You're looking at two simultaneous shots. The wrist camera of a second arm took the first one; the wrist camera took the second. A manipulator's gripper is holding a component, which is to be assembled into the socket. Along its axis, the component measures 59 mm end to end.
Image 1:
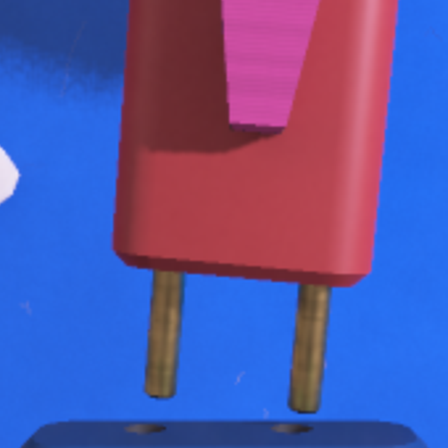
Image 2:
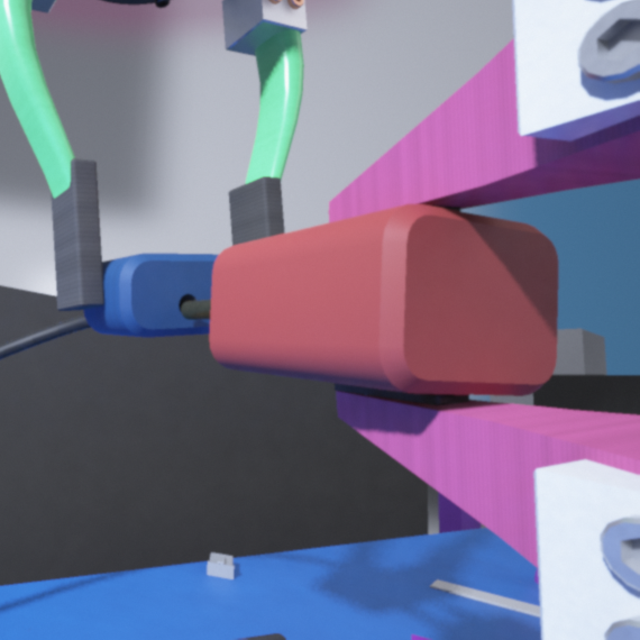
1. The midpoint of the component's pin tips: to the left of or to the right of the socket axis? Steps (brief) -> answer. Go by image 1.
Tip at (231, 403), socket at (218, 428)
Gap along the axis ≈ 2.9 mm
Pushed straight in, it lands at (231, 425)
Its miss has a component of 12.6 px to the right
Scale that way ≈ 7.66 px/mm
Offset = 12.6 / 7.66 = 1.6 mm
=> right

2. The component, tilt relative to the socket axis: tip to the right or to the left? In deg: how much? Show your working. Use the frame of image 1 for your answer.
Tip at (231, 403)
30 mm back along its center line: (251, 174)
If it were straight, that would be at (231, 173)
The difference has a component of 19.4 px to the right
At about 7.81 px/mm, that's 19.4 / 7.81 = 2.5 mm
Its tail end leans asin(2.5 / 30) = 5° that way, so its tip points to the left
=> 5 deg left

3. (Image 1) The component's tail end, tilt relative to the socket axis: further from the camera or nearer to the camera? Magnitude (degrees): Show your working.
If it were straight, the component would be seen about 79° from end-on
It's seen about 78° from end-on
Its tail end leans 79 - 78 = 1° nearer to the camera, so its tip points further from the camera
=> 1 deg nearer

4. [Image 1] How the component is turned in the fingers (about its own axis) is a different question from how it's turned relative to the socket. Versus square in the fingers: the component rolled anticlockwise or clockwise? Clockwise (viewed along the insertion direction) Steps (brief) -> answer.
Across its tip, its midline runs from (144, 394) to (319, 412)
Square in the fingers, that would run from (143, 396) to (319, 410)
So it's rolled about 6° clockwise
=> clockwise

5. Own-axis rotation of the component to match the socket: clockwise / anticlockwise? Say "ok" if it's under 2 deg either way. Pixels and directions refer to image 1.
anticlockwise

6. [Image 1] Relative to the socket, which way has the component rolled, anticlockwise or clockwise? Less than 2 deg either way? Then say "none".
clockwise

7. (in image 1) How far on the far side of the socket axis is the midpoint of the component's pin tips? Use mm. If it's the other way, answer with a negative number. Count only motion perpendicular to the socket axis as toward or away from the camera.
2.2

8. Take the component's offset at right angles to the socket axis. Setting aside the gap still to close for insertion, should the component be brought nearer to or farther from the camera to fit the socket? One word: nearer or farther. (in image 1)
nearer

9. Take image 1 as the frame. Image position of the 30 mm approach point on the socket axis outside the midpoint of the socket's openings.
(218, 196)

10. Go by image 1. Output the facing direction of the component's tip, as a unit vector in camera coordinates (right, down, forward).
[-0.08, 0.99, 0.15]

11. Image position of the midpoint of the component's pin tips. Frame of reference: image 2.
(223, 313)

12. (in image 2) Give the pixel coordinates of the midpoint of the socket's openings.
(220, 304)

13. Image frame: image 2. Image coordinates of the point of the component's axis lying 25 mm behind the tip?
(298, 310)

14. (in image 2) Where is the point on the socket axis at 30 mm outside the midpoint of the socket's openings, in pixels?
(322, 301)

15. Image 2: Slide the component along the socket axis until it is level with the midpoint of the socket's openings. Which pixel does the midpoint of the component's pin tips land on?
(215, 313)

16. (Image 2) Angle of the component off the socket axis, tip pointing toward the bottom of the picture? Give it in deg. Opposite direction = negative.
1

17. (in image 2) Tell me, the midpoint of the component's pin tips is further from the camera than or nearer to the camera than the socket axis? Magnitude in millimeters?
1.6 mm nearer

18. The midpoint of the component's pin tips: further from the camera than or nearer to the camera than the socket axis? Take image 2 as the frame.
nearer
